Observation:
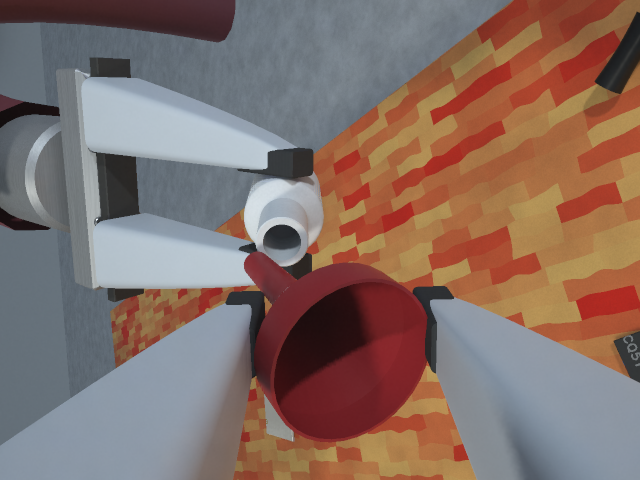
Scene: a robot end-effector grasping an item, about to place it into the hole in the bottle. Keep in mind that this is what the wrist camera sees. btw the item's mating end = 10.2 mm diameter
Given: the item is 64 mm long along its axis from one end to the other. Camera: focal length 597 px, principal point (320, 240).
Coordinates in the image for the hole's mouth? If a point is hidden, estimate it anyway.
(282, 242)

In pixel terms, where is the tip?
(256, 264)

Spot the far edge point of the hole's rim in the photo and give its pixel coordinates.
(279, 260)

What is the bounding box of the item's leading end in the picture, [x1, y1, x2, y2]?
[243, 251, 268, 276]

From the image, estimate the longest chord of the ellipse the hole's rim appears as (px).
38 px

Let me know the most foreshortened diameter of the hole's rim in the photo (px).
36 px

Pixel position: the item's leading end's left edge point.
(243, 264)

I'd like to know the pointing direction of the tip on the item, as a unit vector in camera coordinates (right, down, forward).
[-0.43, -0.30, 0.85]

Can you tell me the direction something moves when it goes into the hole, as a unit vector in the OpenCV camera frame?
[-0.03, -0.33, 0.94]

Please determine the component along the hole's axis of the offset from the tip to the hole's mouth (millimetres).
3.5 mm

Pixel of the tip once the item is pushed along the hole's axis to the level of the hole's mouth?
(257, 259)

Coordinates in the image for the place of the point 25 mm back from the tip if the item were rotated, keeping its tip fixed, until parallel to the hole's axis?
(250, 298)

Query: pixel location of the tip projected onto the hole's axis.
(281, 246)

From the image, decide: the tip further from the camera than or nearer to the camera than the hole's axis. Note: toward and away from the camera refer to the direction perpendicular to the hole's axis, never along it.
further

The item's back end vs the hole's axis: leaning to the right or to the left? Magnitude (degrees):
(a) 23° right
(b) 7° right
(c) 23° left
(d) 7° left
a

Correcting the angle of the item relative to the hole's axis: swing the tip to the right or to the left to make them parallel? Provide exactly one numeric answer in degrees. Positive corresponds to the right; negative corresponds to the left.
23
